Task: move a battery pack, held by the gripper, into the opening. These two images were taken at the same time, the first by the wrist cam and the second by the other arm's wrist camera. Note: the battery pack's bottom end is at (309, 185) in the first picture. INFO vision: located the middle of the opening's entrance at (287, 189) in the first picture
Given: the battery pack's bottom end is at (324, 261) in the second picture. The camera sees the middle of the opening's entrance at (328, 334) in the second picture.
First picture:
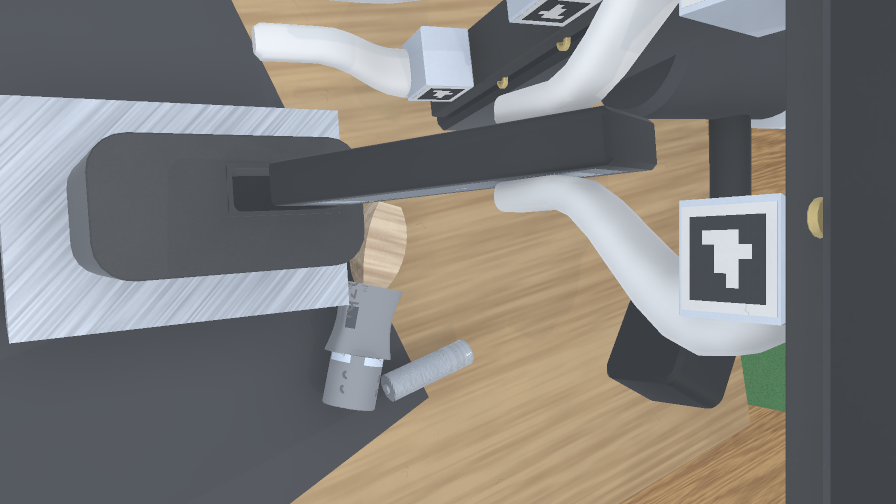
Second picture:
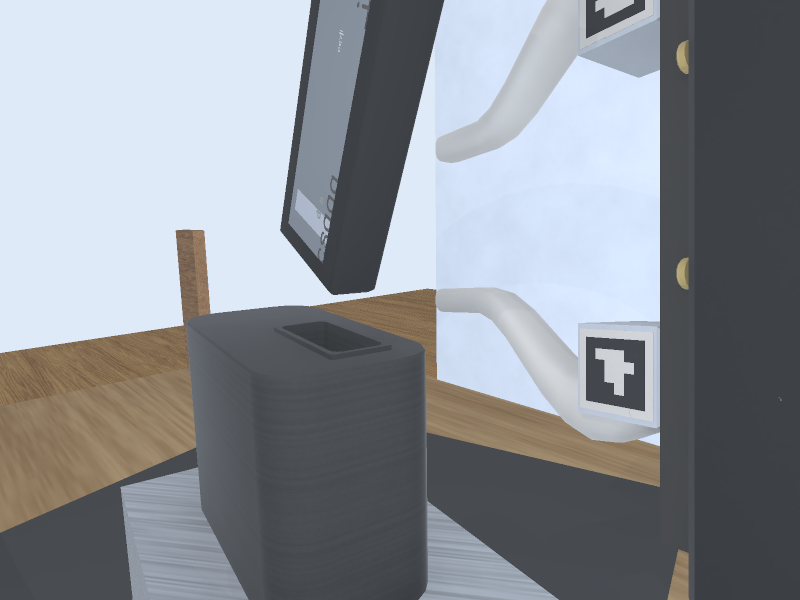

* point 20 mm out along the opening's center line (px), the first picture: (314, 183)
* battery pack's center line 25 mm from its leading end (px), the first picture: (383, 174)
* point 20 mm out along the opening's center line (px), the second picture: (324, 248)
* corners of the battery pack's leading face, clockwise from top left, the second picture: (283, 234), (317, 233), (370, 291), (332, 295)
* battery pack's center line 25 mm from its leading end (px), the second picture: (343, 154)
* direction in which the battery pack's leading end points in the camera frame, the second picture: [-0.23, 0.85, 0.48]
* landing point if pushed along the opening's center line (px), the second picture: (327, 334)
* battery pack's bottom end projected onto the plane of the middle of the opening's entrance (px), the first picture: (287, 190)
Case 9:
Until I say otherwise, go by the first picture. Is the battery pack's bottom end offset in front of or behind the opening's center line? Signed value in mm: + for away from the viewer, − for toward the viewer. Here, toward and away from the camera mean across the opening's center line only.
-0.1
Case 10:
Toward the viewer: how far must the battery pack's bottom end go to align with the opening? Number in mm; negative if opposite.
-0.1
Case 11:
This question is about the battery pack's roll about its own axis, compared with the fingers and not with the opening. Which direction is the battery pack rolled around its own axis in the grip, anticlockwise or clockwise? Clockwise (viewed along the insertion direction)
anticlockwise
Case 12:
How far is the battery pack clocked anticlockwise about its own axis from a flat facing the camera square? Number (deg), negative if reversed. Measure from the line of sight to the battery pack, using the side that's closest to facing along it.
-6.3
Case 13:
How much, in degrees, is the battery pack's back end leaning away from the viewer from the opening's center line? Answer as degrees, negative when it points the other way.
+24.5
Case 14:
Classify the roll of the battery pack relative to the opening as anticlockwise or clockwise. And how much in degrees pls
0.7° anticlockwise
